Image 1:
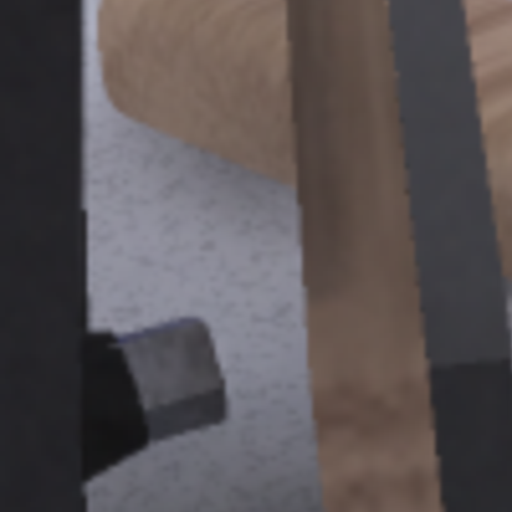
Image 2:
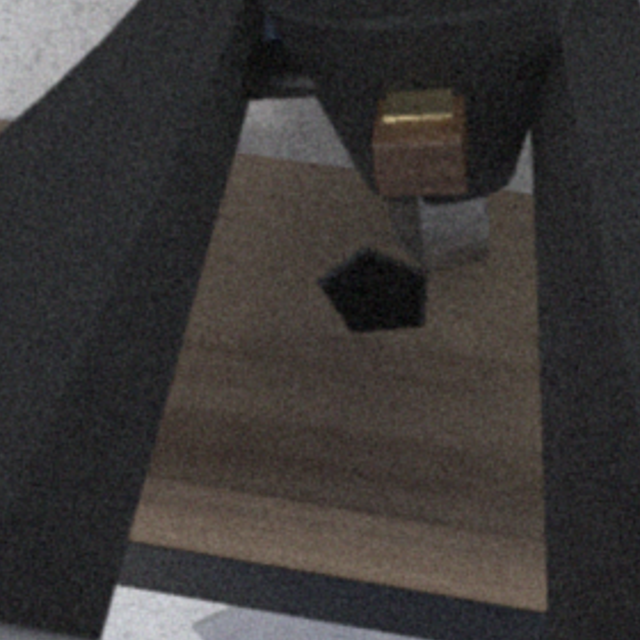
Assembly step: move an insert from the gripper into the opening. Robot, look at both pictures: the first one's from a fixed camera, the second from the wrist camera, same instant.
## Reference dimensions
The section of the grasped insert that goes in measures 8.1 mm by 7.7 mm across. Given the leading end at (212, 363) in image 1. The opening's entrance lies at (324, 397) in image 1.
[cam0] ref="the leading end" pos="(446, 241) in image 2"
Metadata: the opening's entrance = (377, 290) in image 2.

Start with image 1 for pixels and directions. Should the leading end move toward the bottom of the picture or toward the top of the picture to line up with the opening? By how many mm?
Down, 3 mm
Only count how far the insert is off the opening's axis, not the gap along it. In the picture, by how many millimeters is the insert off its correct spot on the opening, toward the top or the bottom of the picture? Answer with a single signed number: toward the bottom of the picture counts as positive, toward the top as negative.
-3 mm
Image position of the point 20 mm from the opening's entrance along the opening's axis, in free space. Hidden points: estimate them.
(41, 427)
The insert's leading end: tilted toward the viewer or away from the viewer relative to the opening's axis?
Away
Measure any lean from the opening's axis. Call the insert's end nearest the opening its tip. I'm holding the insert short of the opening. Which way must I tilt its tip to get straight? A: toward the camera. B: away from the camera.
A
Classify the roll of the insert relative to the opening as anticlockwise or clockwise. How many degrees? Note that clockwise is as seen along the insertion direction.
0°
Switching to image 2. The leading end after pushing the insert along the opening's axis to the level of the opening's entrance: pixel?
(435, 310)
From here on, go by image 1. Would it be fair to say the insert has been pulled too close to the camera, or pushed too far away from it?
pushed
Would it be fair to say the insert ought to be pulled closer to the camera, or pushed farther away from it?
pulled
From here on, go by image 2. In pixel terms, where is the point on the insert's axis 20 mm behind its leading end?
(420, 18)
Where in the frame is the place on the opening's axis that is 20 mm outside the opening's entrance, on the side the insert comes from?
(400, 99)
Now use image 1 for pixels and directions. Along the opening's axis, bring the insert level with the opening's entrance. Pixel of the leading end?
(320, 352)
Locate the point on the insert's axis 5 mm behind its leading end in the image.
(145, 382)
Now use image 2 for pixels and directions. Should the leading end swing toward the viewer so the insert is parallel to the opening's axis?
No
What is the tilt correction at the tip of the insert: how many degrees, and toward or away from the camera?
5° away from the camera
